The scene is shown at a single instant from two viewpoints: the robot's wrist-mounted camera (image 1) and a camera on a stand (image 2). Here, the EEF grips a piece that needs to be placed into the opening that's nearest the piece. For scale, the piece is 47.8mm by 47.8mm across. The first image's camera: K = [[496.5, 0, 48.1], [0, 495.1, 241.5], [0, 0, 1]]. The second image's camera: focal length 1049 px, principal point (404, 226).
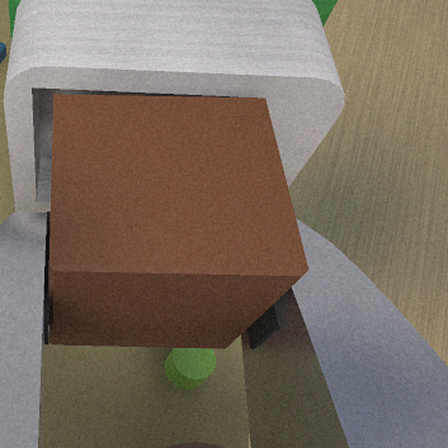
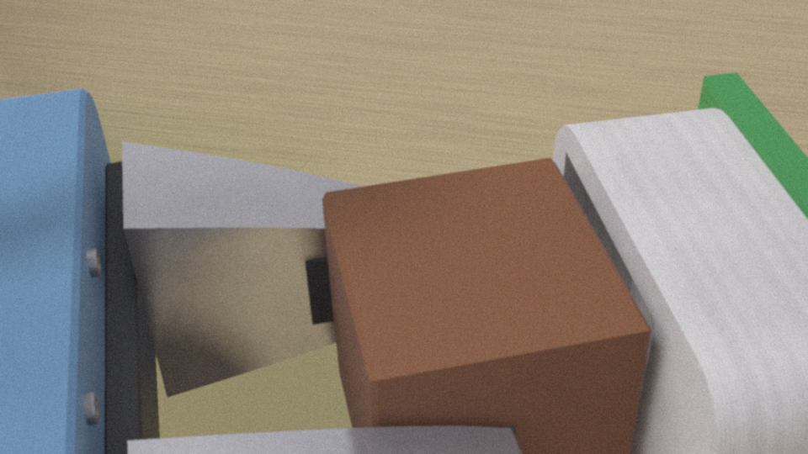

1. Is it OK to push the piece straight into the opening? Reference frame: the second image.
No. Tilt the piece's back end 2° toward the top of the picture, pivoting on its leading end. Shift the piece 1.2 mm toward the top of the picture and 5.9 mm further from the camera. Then guide it straight in.
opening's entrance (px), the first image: (121, 158)
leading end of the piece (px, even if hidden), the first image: (141, 159)
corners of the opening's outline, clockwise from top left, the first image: (31, 87), (238, 96), (188, 210), (36, 202)
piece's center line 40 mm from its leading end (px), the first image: (153, 296)
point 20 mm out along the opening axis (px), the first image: (122, 218)
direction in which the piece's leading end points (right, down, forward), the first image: [0.02, -0.88, 0.48]
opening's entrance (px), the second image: (592, 325)
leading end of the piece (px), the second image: (588, 333)
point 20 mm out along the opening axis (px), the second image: (491, 340)
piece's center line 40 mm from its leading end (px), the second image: (378, 371)
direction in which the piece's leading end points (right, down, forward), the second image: [0.98, -0.16, 0.15]
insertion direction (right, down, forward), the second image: [0.98, -0.12, 0.13]
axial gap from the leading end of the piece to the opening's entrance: 2.9 mm
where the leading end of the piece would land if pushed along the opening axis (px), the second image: (602, 331)
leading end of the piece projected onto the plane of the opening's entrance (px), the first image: (141, 150)
